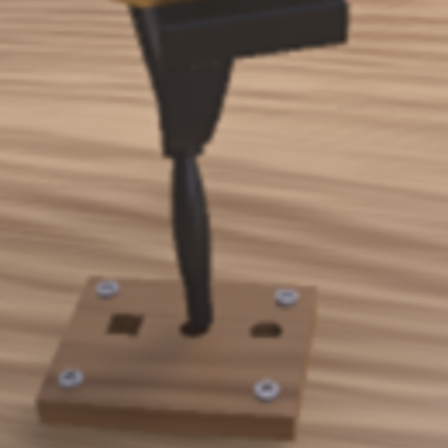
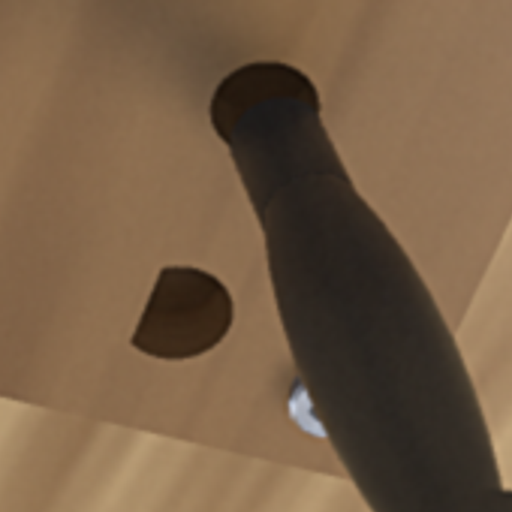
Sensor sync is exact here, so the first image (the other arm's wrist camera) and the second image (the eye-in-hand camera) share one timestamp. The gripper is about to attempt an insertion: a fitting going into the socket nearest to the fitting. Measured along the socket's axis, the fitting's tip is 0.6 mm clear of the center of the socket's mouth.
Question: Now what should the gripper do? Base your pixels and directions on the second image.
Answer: Tilt the fitting's rear end 9.4° left, pivoting on its leading end. Move the fitting 1.5 mm toward the camera. Then push it straight in.
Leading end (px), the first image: [201, 322]
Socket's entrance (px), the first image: [194, 328]
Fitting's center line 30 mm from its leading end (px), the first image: [186, 177]
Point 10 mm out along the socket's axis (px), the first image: [190, 285]
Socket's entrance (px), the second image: [265, 109]
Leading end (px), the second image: [275, 137]
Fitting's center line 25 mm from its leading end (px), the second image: [405, 421]
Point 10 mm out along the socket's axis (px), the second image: [278, 210]
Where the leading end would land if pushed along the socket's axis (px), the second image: [275, 131]
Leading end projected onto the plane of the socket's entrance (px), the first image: [201, 325]
